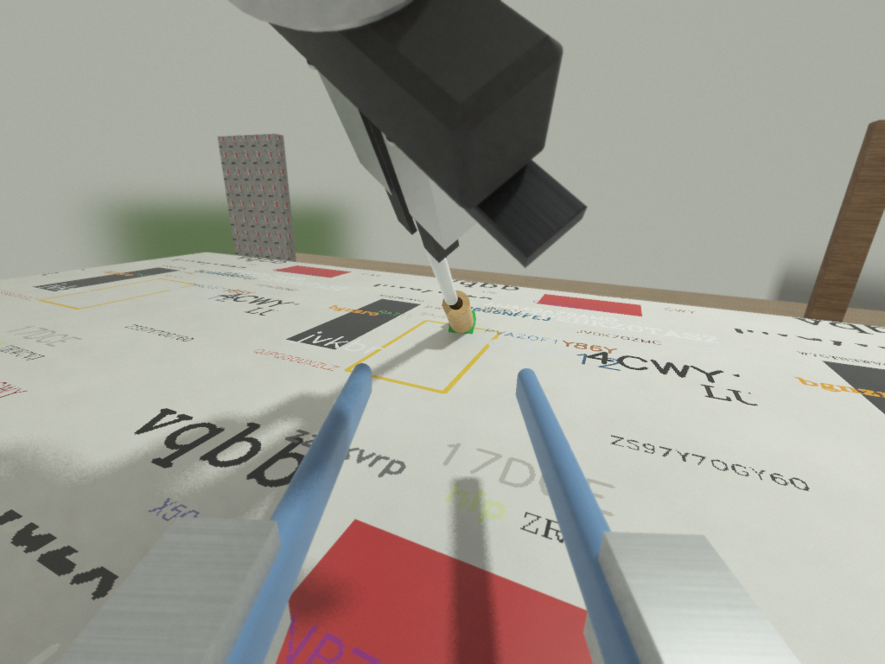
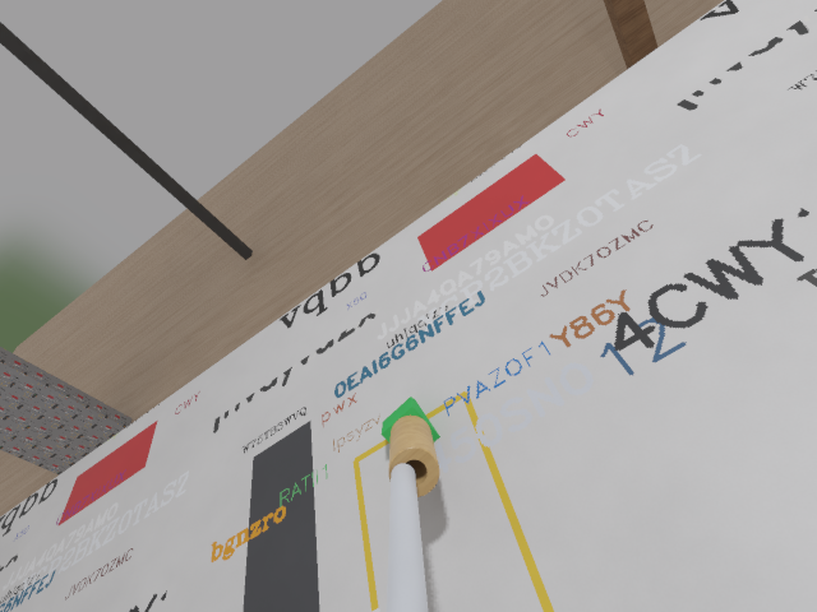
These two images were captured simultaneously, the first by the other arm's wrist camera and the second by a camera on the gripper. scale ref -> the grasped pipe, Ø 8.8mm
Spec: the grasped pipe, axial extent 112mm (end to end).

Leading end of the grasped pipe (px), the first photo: (451, 299)
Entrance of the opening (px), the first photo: (455, 303)
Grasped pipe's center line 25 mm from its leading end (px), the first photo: (446, 286)
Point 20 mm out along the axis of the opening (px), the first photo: (452, 293)
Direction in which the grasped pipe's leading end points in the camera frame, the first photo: [0.13, 0.24, 0.96]
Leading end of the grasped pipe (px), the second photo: (403, 475)
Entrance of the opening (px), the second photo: (414, 472)
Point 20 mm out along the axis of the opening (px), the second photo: (416, 495)
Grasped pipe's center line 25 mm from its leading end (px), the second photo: (404, 504)
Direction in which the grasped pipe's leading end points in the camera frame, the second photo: [-0.02, -0.03, 1.00]
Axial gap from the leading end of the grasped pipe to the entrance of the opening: 1.2 mm
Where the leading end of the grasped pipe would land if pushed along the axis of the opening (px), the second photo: (403, 474)
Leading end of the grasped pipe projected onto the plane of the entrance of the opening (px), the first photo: (451, 299)
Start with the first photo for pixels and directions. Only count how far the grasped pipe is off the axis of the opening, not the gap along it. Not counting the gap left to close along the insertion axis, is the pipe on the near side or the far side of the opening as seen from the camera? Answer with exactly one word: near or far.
far
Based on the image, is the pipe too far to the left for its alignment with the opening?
Yes
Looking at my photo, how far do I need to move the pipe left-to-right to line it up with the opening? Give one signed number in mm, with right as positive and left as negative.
+2.2 mm
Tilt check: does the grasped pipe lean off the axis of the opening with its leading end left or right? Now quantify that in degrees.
0 degrees
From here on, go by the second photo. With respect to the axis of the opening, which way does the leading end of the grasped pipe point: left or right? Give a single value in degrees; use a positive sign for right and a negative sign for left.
0
